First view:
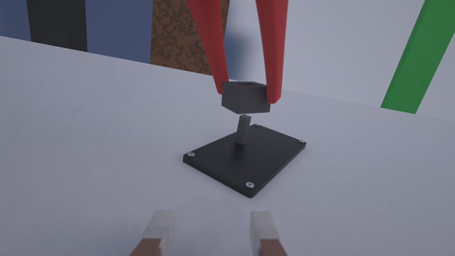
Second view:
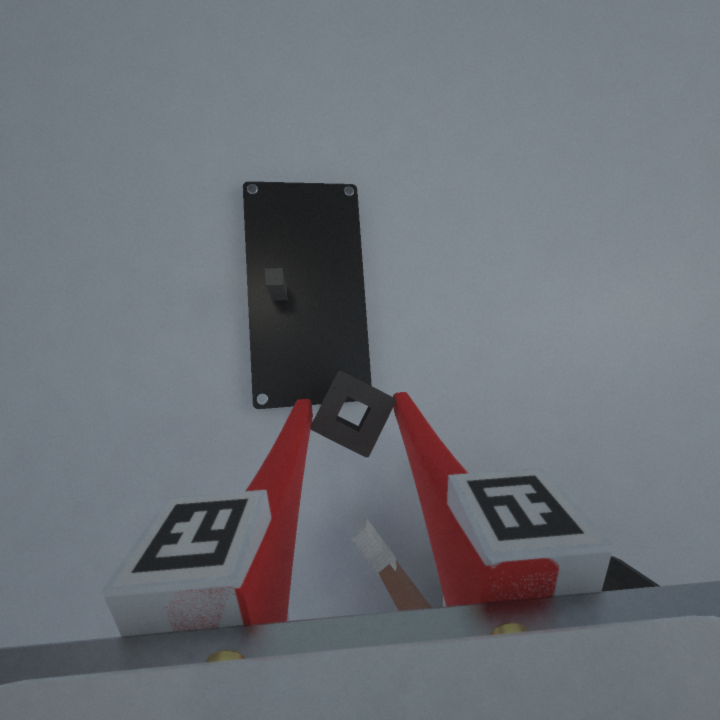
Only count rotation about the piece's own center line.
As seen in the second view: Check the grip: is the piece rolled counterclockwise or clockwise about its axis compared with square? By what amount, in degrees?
31° clockwise

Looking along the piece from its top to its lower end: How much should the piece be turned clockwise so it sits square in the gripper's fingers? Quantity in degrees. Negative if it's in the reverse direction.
-31
